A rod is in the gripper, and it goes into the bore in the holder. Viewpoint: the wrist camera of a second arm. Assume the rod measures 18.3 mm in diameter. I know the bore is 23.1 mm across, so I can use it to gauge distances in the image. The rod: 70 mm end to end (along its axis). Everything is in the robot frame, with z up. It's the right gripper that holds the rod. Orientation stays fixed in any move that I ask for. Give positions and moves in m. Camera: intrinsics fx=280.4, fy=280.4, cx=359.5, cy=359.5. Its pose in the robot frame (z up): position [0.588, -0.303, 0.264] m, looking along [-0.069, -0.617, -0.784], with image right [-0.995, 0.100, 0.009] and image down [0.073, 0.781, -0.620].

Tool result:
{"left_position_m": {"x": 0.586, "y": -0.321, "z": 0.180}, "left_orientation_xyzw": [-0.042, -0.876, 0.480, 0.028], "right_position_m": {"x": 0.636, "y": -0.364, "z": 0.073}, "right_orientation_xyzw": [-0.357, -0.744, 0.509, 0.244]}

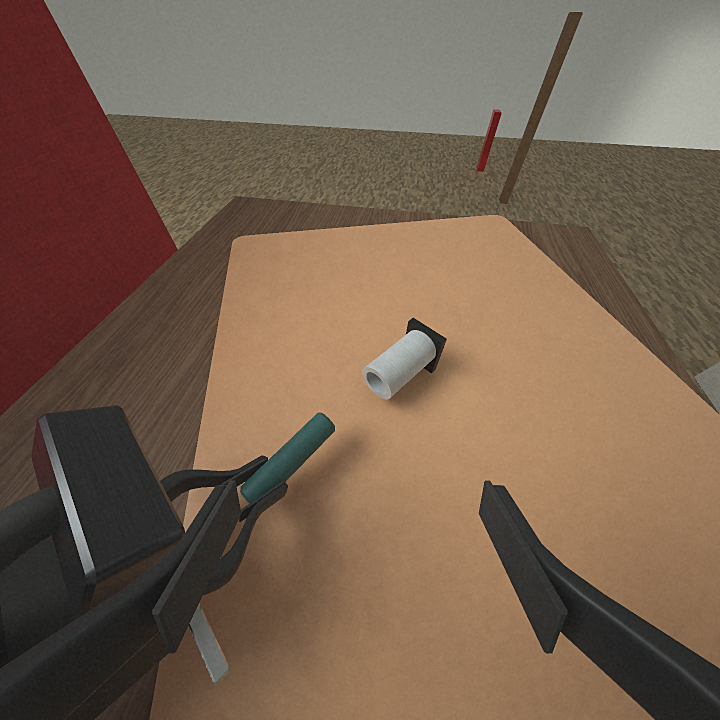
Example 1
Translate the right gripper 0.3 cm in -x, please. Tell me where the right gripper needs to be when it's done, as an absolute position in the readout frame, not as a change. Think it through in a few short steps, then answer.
Now at {"x": 0.636, "y": -0.364, "z": 0.073}
Move by {"x": -0.003, "y": 0.000, "z": 0.000}
x: 0.636 - 0.003 = 0.633
y: -0.364 + 0.000 = -0.364
z: 0.073 + 0.000 = 0.073
So: {"x": 0.633, "y": -0.364, "z": 0.073}
